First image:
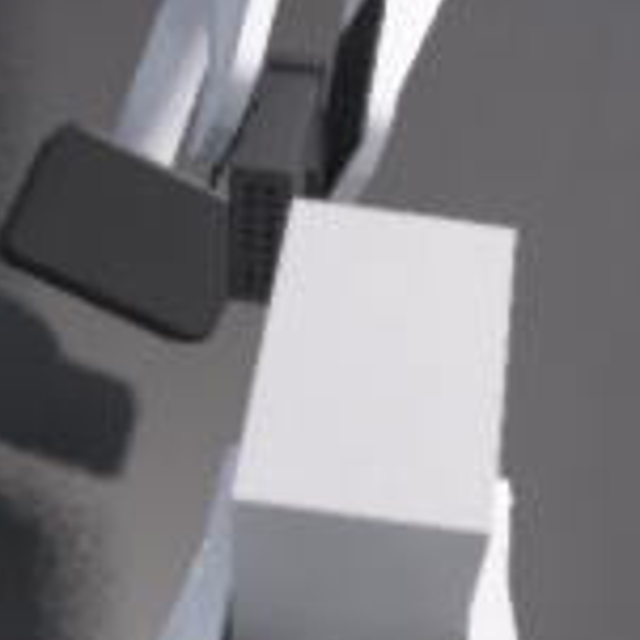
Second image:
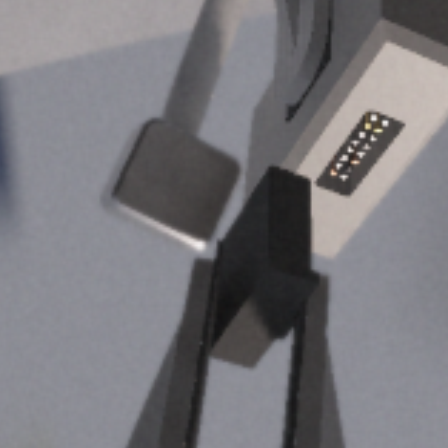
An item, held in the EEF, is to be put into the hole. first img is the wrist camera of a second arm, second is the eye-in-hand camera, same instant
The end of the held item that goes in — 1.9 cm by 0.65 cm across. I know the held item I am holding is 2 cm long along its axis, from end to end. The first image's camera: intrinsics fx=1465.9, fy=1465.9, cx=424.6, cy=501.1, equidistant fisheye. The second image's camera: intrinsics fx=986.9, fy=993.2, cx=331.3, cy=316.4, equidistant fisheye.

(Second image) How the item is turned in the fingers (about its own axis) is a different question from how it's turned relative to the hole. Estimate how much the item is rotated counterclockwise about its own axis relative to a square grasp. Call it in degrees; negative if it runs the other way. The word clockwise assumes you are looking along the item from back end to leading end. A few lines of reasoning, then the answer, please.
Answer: Across its leading end, its midline runs from (242,206) to (282,220)
Square in the fingers, that would run from (240,211) to (284,214)
So it's rolled about 20° clockwise
=> -20
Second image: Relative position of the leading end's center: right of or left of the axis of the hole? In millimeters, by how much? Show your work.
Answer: Leading end at (262,213), hole at (358,155)
Gap along the axis ≈ 16.7 mm
Pushed straight in, it lands at (270,133)
Its miss has a component of 89.3 px left
Scale that way ≈ 6.34 px/mm
Offset = 89.3 / 6.34 = 14.1 mm
=> Left, 14.1 mm
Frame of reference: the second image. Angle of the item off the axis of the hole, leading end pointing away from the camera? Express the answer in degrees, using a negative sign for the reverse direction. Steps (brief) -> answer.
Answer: If it were straight, the item would be seen about 49° from end-on
It's seen about 46° from end-on
Its back end leans 49 - 46 = 3° towards the camera, so its leading end points away from the camera
=> 3
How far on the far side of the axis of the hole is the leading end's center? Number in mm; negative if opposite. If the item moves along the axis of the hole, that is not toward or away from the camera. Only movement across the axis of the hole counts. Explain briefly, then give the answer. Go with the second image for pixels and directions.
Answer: The second image: leading end at (262,213), hole at (358,155)
The first image: leading end at (259,241), hole at (377,397)
Let g be the gap along the axis, d the offset away from the second image's camera, and s the offset to the right in the second image
s ≈ -14.1 mm
In the second image it looks 8.4 mm out along the axis: 0.71 g + 0.7 d + 0.04 s = 8.4
In the first image it looks -14.5 mm across the axis (right is positive): 0.41 d + 0.91 s = -14.5
Solving: g = 16.6 mm, d = -4.1 mm
=> -4.1
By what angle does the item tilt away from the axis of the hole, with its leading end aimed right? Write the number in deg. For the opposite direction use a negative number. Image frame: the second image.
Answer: -3
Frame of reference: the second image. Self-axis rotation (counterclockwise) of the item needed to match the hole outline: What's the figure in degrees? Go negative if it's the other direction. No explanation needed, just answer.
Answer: 1
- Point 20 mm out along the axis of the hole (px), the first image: (398,250)
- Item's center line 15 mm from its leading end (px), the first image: (284,153)
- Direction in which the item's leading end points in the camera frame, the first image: [-0.11, 0.78, -0.62]
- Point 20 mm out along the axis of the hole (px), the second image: (357,252)
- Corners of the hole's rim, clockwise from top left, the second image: (368,108), (406,123), (349,197), (312,184)
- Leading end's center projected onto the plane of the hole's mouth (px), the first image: (231,363)
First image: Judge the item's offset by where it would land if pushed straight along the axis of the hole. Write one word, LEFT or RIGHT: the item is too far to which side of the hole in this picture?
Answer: LEFT
